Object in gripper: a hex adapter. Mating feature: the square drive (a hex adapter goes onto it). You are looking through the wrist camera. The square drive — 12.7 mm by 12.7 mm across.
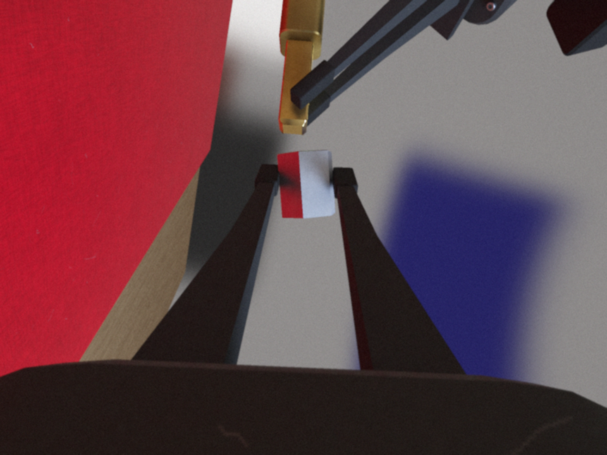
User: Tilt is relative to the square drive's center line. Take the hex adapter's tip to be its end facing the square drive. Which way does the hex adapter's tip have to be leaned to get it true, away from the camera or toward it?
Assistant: Away
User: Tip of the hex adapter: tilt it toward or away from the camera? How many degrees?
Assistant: Away, 18°
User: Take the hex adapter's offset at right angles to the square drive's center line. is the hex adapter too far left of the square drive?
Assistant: no
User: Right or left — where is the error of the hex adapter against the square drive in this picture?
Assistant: Right
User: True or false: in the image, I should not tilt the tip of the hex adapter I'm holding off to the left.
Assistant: True
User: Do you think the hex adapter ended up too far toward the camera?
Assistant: Yes
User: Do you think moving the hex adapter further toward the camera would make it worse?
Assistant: Yes
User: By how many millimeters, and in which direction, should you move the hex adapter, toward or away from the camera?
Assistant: 3.2 mm away from the camera
